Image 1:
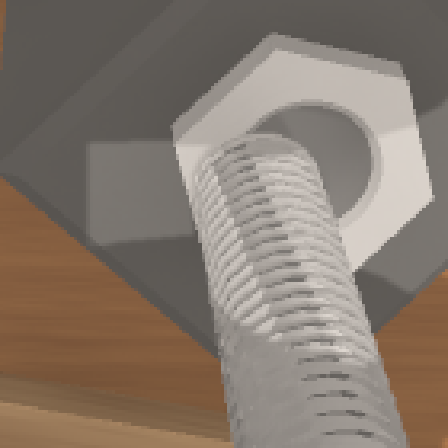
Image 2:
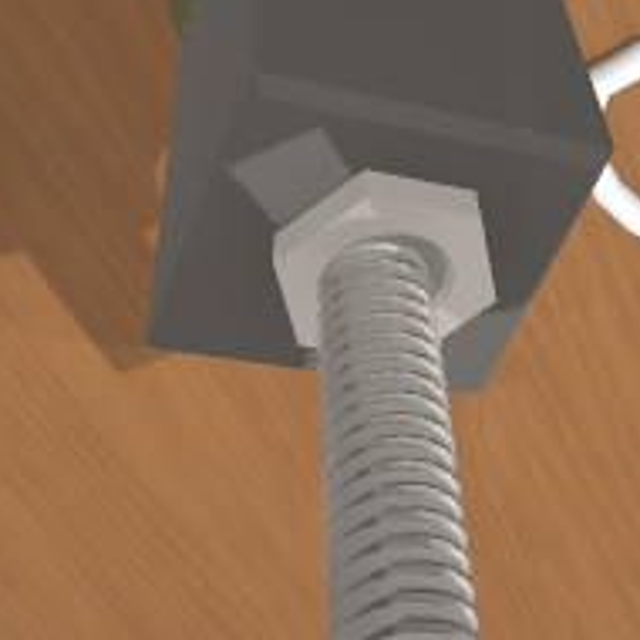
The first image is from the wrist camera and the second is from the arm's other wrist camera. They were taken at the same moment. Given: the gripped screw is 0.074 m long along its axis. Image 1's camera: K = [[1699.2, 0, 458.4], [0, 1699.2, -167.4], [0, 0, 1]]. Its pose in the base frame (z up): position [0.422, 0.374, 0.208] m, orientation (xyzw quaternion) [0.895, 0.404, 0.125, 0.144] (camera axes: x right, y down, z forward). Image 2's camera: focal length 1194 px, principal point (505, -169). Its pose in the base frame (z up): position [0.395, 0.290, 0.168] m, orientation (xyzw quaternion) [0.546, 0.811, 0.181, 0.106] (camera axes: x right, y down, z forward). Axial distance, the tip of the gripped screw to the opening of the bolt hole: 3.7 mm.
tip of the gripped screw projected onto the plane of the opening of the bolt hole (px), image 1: (253, 170)
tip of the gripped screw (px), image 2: (373, 280)
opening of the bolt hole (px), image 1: (306, 171)

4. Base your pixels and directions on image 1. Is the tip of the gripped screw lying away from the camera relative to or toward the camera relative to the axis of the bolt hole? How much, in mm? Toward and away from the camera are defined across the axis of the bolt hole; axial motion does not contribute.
1.7 mm toward

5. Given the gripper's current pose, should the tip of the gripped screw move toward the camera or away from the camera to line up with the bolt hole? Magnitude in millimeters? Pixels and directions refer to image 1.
1.7 mm away
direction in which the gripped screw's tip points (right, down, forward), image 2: [-0.16, -0.46, 0.88]
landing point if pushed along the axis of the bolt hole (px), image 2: (371, 253)
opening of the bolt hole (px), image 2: (388, 282)
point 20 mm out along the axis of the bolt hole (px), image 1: (339, 279)
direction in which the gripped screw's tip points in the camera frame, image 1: [-0.22, -0.26, 0.94]
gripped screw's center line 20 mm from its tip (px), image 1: (285, 302)

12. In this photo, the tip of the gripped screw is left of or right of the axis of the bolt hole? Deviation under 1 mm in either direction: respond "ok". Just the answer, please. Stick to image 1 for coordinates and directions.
left
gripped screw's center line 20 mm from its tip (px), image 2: (388, 456)

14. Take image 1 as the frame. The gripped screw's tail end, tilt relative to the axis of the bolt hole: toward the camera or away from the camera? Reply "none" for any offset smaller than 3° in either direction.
none
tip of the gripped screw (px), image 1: (257, 188)
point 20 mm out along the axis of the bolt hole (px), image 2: (404, 450)
